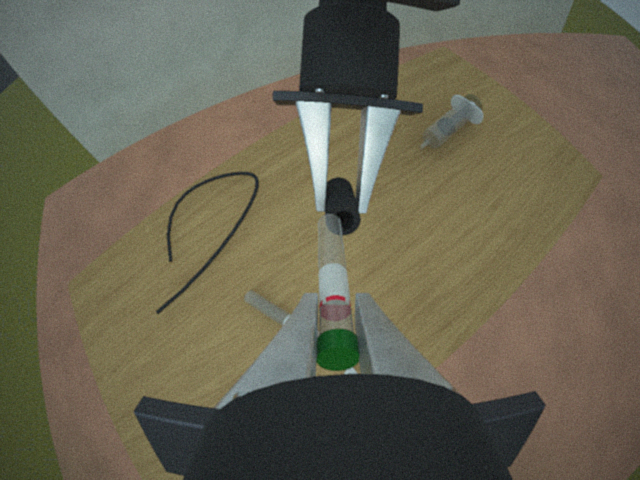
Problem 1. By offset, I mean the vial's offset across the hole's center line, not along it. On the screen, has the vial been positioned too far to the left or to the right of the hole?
It has been positioned too far to the left.
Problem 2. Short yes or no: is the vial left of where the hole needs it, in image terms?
Yes
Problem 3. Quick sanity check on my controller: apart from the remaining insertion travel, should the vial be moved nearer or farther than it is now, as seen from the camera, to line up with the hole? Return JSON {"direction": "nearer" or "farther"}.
{"direction": "farther"}
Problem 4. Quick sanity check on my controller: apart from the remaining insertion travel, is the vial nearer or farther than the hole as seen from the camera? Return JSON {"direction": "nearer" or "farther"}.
{"direction": "nearer"}
